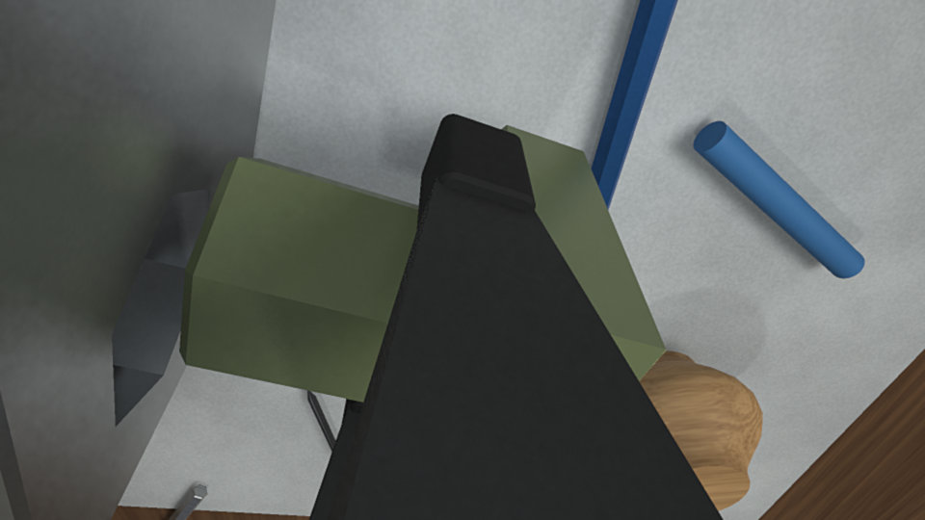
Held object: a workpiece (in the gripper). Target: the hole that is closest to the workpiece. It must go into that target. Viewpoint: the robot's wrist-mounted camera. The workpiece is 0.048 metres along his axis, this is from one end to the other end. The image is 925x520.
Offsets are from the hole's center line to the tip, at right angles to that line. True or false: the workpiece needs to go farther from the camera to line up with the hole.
False
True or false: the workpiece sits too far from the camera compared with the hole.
True
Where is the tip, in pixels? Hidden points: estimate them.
(216, 250)
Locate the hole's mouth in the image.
(167, 296)
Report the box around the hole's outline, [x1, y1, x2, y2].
[112, 189, 209, 419]
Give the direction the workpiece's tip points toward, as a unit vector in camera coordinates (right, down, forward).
[-0.94, -0.26, -0.22]
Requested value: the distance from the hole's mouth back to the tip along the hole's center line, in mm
2.7
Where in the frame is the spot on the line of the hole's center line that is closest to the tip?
(191, 302)
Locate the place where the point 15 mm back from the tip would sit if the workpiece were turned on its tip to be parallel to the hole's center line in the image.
(331, 280)
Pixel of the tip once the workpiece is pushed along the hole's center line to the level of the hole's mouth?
(194, 245)
